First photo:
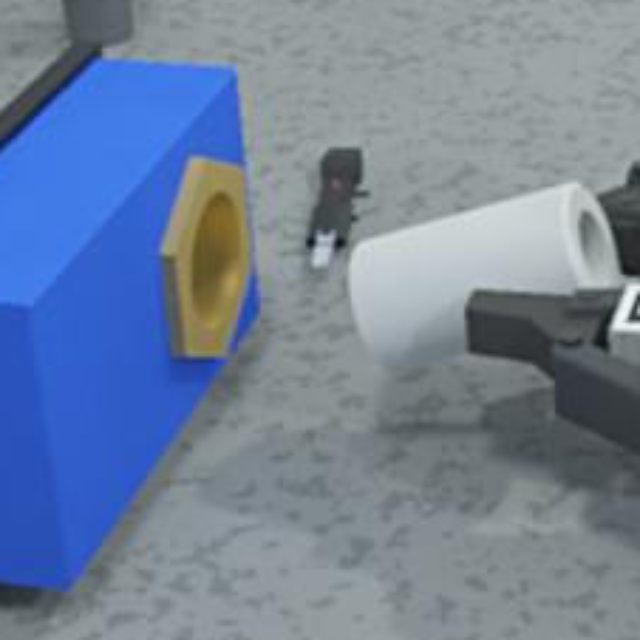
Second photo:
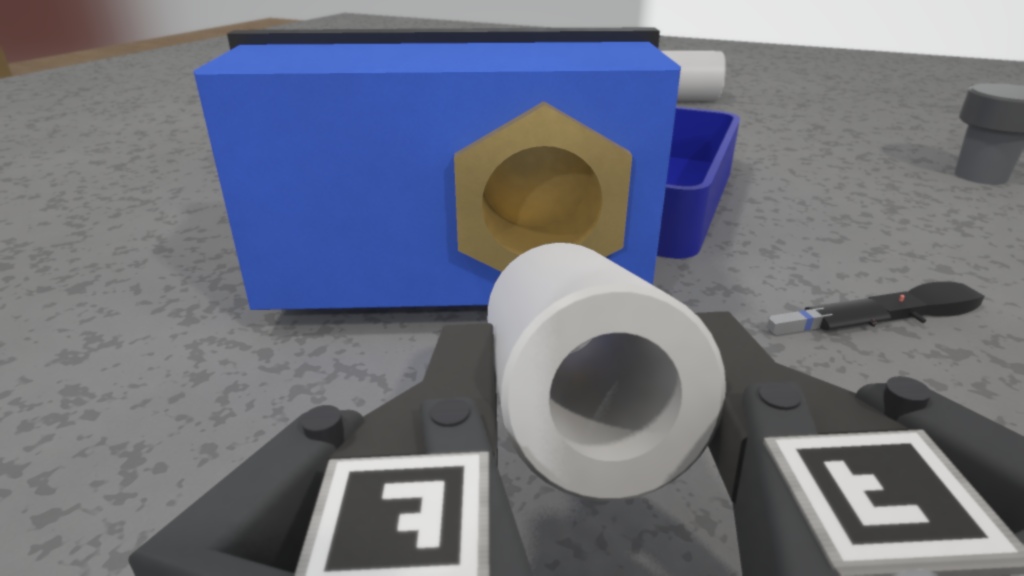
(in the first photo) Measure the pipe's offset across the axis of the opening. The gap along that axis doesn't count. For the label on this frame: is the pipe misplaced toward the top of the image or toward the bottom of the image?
Bottom
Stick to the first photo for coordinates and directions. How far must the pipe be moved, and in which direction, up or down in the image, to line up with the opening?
6.9 mm up
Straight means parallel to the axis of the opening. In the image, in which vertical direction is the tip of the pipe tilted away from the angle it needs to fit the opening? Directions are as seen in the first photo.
Down
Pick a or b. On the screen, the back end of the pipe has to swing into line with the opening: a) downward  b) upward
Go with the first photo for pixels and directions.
a
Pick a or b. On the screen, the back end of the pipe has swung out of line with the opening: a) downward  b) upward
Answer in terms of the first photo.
b
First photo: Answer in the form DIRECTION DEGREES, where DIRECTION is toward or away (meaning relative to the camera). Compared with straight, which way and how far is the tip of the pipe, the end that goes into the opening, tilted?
away 9
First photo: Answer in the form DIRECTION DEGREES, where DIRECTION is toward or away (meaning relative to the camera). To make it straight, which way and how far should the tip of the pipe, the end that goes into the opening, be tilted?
toward 9
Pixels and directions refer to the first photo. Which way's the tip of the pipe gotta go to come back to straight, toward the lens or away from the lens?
Toward
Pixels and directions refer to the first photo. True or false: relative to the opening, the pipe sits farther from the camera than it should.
True
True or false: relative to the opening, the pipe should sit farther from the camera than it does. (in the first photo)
False
